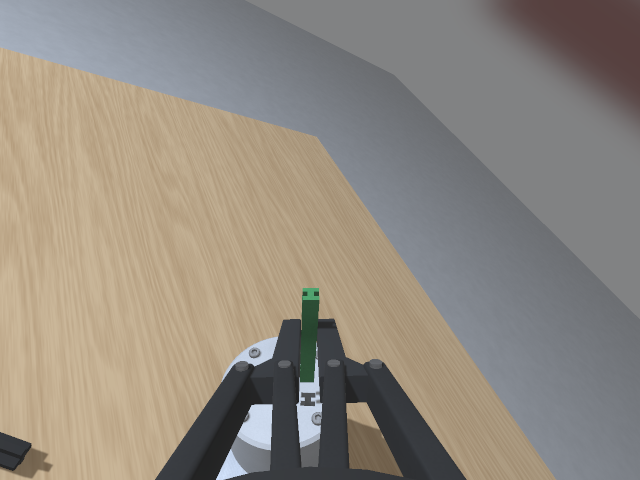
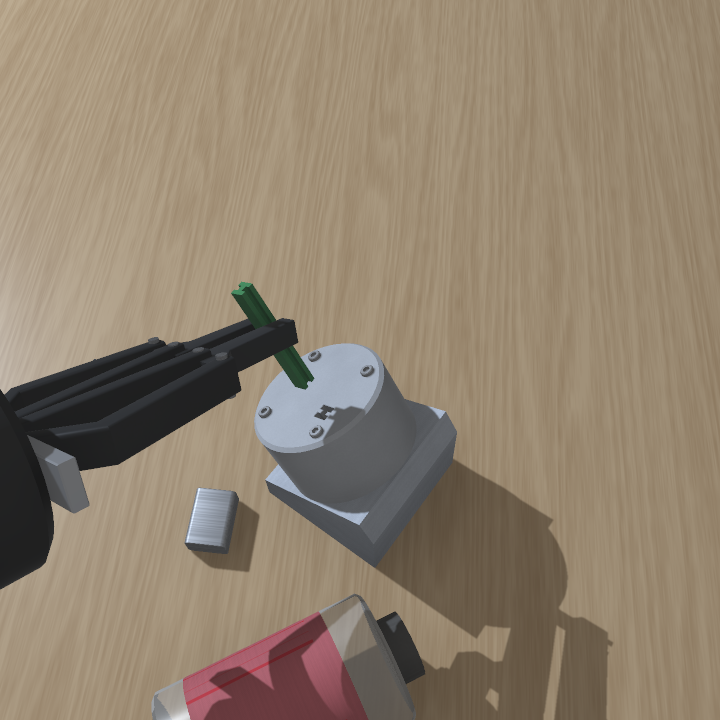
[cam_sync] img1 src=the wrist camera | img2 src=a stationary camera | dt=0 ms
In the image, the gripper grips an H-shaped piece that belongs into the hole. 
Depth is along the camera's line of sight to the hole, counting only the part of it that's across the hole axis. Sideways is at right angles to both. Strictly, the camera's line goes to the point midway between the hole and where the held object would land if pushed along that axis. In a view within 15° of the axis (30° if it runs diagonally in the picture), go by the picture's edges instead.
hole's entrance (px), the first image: (308, 399)
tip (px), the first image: (306, 376)
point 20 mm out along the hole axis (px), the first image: (307, 377)
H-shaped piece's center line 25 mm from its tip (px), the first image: (308, 345)
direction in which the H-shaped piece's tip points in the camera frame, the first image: [-0.05, 0.79, 0.62]
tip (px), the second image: (304, 382)
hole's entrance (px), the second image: (324, 412)
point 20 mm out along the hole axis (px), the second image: (304, 384)
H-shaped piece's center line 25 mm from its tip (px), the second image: (279, 345)
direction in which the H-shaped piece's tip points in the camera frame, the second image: [0.41, 0.68, 0.61]
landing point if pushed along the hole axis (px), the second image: (324, 410)
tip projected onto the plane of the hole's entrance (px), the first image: (307, 397)

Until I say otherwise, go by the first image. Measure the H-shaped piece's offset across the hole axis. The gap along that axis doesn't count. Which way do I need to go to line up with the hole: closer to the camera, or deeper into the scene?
Closer to the camera.

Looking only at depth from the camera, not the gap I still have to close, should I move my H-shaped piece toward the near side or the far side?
Toward the near side.

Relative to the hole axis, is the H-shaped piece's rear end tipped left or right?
right
